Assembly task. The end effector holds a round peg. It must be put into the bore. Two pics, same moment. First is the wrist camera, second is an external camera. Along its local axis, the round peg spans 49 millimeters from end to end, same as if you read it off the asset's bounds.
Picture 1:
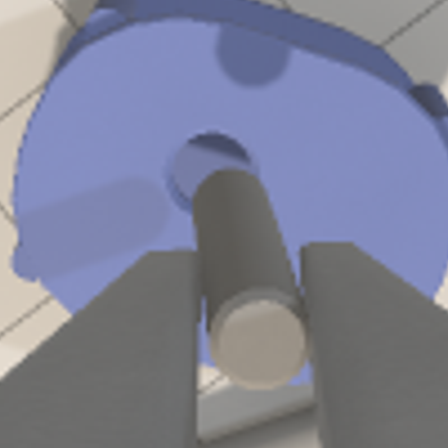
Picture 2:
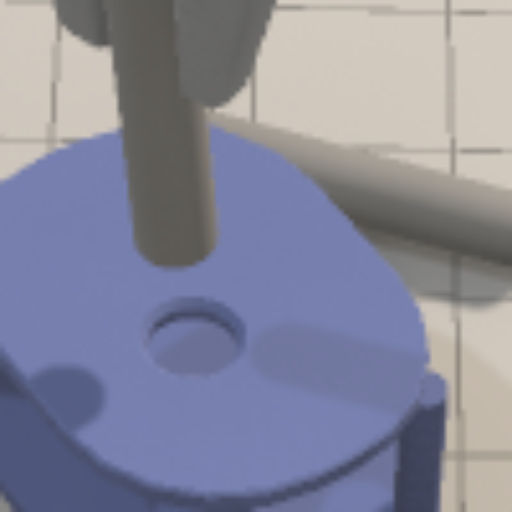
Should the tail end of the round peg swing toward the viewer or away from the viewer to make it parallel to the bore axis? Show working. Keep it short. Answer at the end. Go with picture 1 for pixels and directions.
If it were straight, the round peg would be seen about 17° from end-on
It's seen about 13° from end-on
Its tail end leans 17 - 13 = 4° toward the viewer, so its tip points away from the viewer
=> away
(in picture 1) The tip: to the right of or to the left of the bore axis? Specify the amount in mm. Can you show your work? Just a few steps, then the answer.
Tip at (230, 204), bore at (211, 173)
Gap along the axis ≈ 12.9 mm
Pushed straight in, it lands at (230, 173)
Its miss has a component of 18.2 px to the right
Scale that way ≈ 8.42 px/mm
Offset = 18.2 / 8.42 = 2.2 mm
=> 2.2 mm right
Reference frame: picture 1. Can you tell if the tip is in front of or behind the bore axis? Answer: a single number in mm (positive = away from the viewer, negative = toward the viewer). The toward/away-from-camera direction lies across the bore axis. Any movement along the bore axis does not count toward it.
0.0
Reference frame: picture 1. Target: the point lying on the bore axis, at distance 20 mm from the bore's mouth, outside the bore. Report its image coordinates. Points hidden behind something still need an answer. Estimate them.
(210, 223)
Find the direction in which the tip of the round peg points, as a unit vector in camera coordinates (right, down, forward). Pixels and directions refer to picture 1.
[-0.10, -0.13, 0.99]
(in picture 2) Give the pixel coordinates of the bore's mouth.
(192, 337)
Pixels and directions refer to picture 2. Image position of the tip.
(177, 242)
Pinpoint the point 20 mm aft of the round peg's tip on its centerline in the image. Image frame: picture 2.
(162, 106)
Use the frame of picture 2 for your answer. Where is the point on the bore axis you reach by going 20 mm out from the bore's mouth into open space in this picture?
(193, 204)
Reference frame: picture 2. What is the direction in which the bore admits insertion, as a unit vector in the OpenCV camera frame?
[-0.08, 0.66, 0.75]
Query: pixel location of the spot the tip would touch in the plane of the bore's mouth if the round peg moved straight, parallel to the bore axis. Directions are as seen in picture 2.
(176, 326)
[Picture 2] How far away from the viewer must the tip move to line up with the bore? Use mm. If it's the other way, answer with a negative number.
-1.4
